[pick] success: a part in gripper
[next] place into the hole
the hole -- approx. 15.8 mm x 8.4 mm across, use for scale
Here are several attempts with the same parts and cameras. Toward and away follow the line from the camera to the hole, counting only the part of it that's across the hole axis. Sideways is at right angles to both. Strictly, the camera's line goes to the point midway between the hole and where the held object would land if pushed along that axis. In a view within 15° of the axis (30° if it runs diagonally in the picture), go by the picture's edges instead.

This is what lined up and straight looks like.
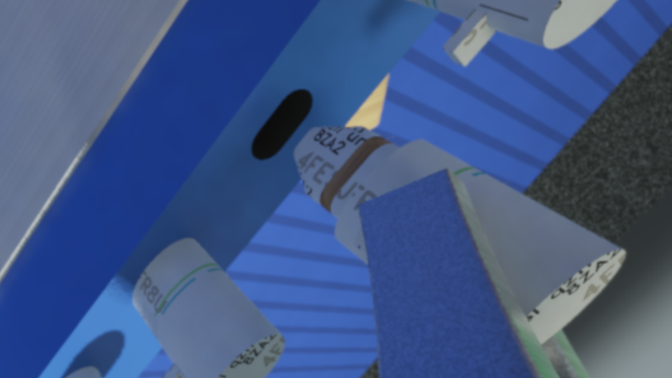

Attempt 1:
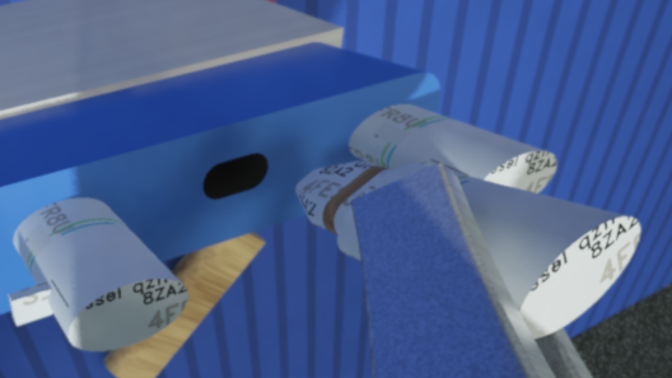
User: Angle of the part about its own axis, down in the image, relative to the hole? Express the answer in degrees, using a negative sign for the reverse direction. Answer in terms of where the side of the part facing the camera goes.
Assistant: 24

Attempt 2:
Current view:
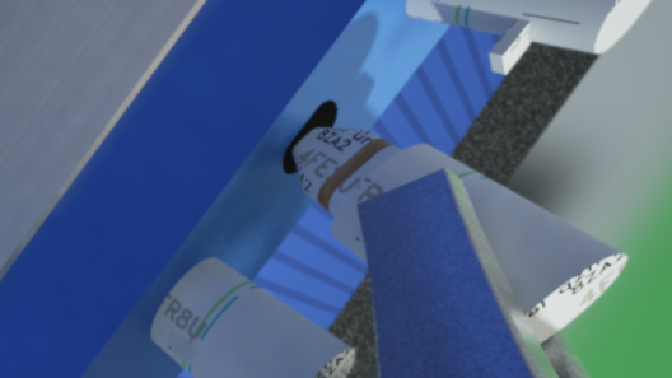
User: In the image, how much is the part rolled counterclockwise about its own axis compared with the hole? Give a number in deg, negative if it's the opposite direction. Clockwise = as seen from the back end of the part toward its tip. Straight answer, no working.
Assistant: -2
